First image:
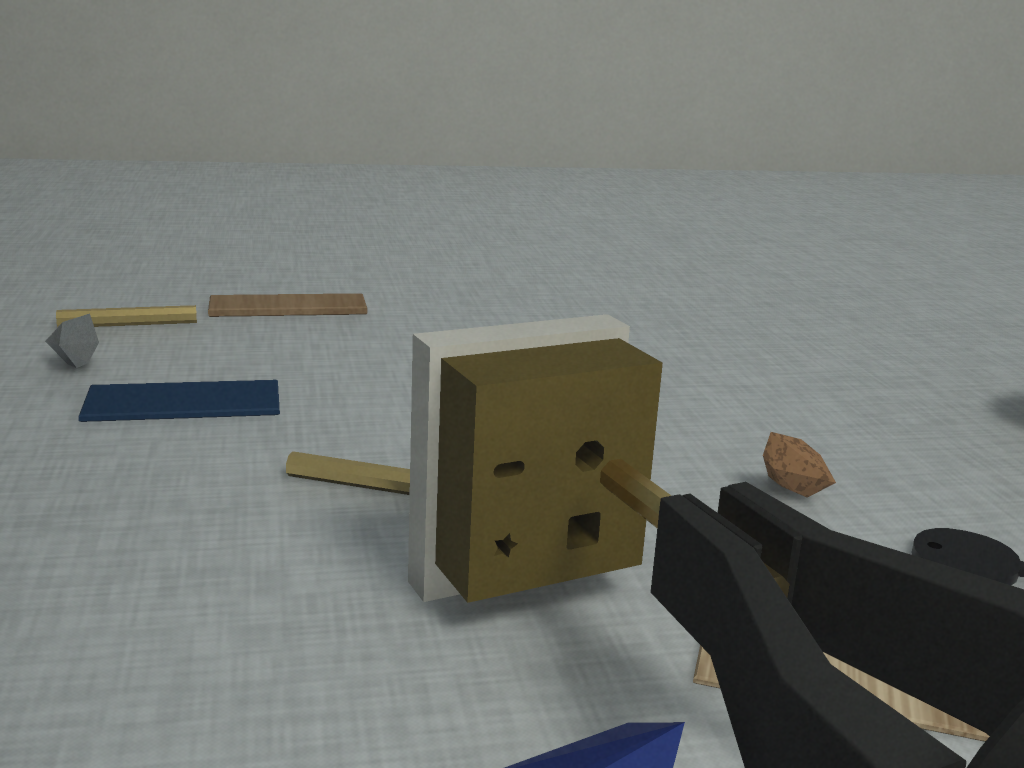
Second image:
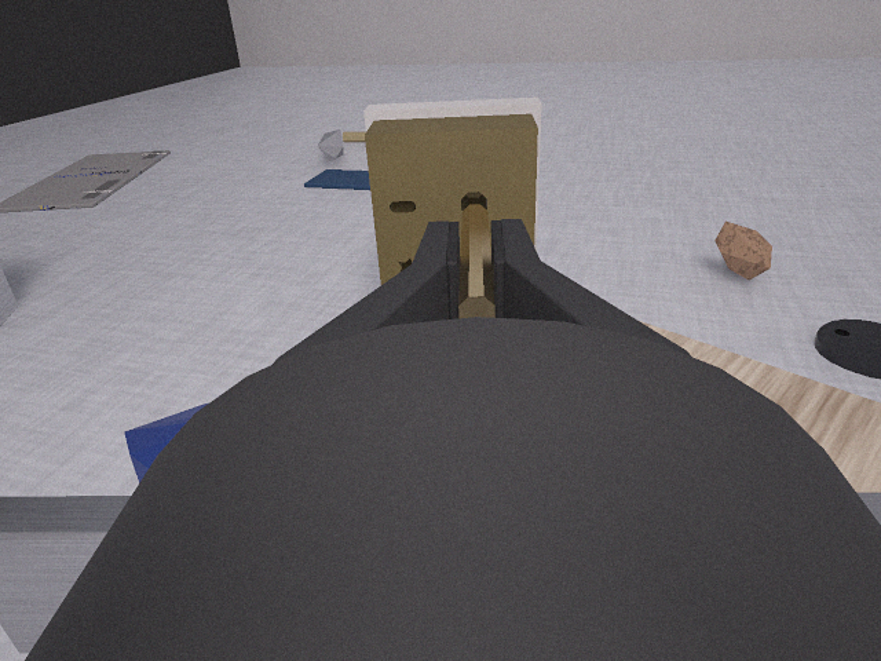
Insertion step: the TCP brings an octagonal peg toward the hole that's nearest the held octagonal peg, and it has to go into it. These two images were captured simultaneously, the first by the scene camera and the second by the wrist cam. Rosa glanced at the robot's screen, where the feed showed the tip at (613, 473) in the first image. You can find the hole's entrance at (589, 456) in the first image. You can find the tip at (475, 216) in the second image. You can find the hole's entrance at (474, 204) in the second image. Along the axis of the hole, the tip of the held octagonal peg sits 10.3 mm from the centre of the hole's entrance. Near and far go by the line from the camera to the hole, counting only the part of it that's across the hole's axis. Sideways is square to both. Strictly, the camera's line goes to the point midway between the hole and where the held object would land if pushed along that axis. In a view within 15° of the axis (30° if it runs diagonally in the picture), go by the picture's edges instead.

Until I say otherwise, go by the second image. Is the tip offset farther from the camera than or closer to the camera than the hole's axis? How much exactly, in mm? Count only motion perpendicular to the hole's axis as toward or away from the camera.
0 mm
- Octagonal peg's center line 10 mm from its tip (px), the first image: (638, 492)
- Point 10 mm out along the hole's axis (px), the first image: (612, 473)
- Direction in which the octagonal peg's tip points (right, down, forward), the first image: [-0.45, -0.33, 0.83]
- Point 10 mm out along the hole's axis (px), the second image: (474, 216)
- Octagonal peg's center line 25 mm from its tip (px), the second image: (475, 252)
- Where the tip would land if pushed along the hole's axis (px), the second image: (474, 204)
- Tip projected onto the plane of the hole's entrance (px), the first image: (590, 456)
